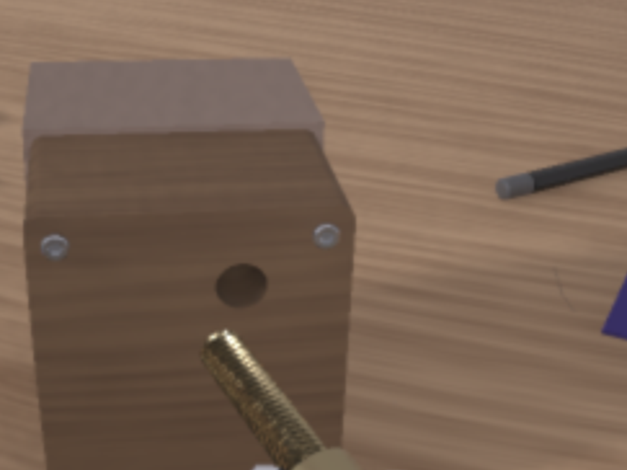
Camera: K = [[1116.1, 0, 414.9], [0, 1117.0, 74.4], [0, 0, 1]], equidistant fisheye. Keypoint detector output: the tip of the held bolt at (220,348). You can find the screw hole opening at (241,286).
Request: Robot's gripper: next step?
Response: Swing the held bolt's rear end 16° left and 9° toward the camera, pivoting on its tip. Shift the held bolt 6.3 mm right and 3.7 mm toward the camera. Then guide it straight in.

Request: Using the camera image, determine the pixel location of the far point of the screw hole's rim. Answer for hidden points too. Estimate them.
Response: (246,307)

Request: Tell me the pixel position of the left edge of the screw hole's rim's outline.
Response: (216,292)

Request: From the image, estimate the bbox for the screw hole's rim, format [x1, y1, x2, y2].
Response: [215, 263, 267, 308]

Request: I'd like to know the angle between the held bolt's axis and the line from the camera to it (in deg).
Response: 45°

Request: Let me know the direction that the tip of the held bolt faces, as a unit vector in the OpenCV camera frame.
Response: [-0.54, -0.40, 0.74]

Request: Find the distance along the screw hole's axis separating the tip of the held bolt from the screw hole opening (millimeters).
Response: 11.9 mm

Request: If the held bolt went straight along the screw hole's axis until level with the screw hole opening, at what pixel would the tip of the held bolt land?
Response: (211,311)

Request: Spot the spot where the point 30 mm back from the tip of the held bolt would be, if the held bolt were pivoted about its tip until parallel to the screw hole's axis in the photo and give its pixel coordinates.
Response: (246,459)
